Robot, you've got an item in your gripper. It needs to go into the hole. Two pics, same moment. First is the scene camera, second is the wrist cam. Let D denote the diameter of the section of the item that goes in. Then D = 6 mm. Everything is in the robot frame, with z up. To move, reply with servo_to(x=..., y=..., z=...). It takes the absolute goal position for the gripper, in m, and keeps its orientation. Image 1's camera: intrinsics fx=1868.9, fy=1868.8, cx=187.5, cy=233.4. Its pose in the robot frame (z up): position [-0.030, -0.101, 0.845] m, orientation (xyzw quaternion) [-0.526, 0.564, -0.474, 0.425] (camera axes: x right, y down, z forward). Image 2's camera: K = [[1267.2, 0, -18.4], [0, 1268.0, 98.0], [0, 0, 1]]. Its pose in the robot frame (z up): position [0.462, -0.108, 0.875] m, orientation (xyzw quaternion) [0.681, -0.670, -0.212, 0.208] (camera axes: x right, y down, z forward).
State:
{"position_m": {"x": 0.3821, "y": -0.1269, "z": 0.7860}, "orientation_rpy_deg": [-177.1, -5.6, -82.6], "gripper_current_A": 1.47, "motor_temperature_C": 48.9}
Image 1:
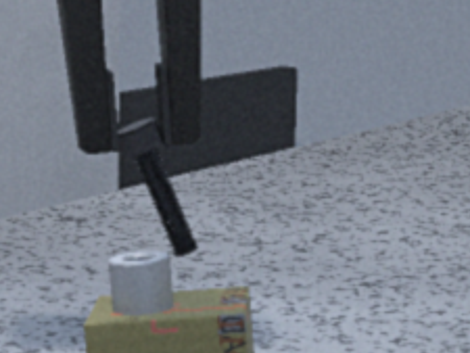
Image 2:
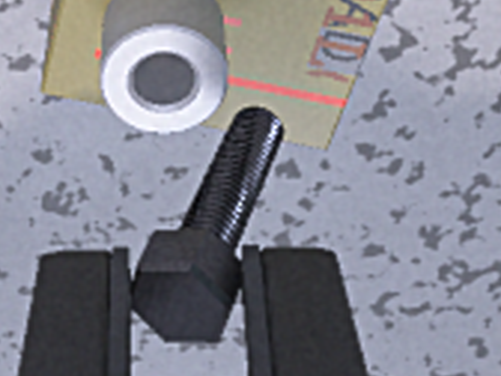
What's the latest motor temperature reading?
48.9 C
